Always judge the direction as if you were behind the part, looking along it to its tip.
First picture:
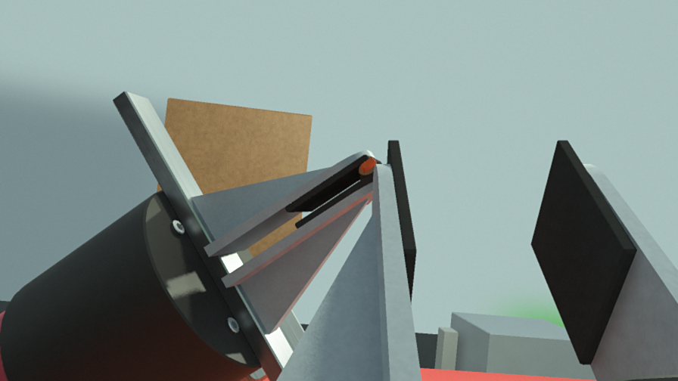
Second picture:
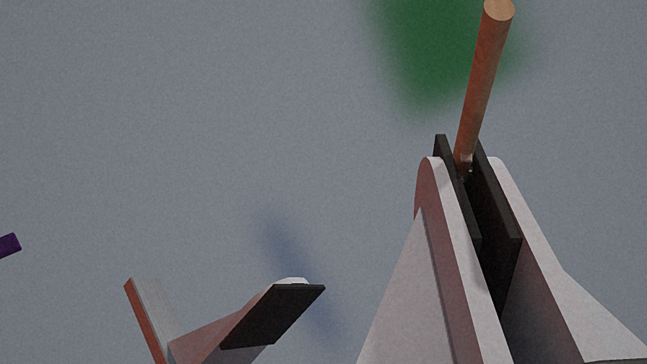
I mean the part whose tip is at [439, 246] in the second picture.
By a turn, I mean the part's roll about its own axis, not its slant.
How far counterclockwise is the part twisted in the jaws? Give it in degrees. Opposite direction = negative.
-6
